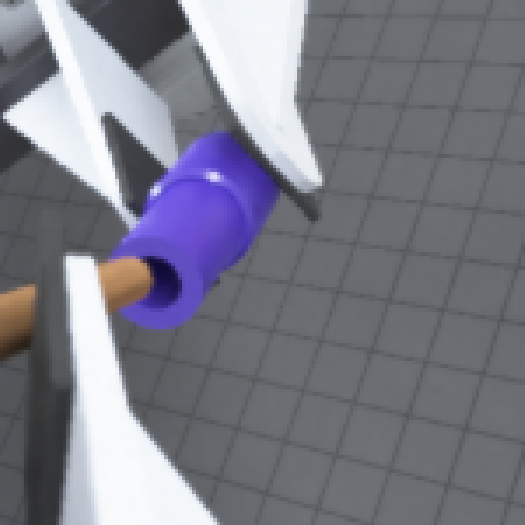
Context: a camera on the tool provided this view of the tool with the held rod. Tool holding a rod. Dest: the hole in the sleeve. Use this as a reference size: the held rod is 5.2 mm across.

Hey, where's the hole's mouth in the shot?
x=153, y=282
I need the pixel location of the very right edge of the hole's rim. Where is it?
x=181, y=287
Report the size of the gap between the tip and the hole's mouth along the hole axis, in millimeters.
11.3 mm
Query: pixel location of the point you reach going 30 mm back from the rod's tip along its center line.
x=45, y=310
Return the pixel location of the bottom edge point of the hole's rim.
x=151, y=309
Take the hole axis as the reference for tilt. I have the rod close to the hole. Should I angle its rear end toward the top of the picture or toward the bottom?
Bottom
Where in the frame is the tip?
x=129, y=279
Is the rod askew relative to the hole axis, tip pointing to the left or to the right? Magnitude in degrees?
left, 1°
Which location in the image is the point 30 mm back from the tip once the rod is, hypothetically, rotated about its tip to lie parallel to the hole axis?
x=34, y=399
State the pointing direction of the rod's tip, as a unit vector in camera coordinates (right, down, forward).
[0.39, -0.06, 0.92]
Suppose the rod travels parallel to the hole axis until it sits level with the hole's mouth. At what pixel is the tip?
x=156, y=244
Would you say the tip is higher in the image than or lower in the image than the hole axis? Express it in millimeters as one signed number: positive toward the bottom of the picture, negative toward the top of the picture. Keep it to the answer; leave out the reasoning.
-5.0
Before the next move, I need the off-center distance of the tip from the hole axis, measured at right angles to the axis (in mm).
5.0 mm
